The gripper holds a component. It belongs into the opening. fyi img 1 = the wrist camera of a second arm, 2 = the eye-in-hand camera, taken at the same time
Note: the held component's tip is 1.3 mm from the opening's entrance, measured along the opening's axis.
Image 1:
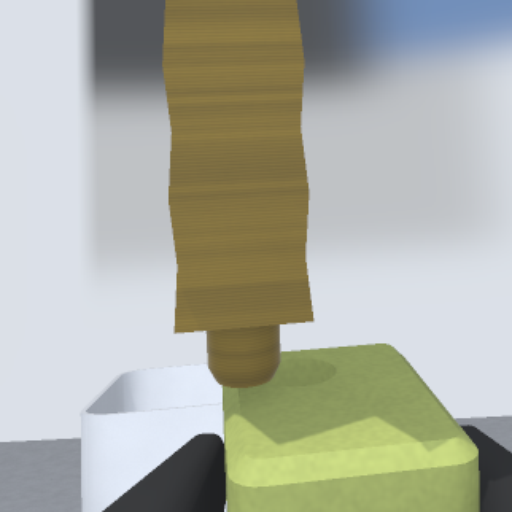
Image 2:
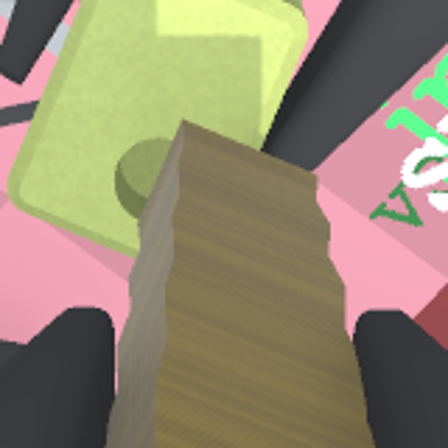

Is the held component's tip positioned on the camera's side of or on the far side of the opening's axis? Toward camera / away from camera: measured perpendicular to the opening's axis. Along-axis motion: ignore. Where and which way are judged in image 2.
camera's side

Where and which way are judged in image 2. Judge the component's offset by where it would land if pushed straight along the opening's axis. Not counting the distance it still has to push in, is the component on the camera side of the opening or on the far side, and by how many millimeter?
On the camera side, 1.6 mm.

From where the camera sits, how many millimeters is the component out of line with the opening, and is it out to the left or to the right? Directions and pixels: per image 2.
6.7 mm, to the right

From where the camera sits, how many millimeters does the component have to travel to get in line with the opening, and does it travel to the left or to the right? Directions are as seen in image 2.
6.7 mm, to the left

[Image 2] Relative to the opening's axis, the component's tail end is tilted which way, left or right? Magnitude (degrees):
1° right

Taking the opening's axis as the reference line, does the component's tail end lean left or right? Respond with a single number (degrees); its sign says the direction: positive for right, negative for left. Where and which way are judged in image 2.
1

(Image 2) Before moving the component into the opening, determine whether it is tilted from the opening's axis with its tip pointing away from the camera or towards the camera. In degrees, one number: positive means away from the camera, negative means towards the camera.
1
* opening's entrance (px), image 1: [297, 371]
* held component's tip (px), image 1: [245, 376]
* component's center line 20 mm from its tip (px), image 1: [237, 188]
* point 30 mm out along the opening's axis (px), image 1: [288, 103]
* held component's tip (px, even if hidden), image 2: [227, 176]
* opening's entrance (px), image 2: [158, 181]
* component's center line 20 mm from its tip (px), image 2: [229, 252]
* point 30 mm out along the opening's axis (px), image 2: [135, 311]
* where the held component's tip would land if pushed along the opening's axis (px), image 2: [227, 172]
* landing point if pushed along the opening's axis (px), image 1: [245, 388]
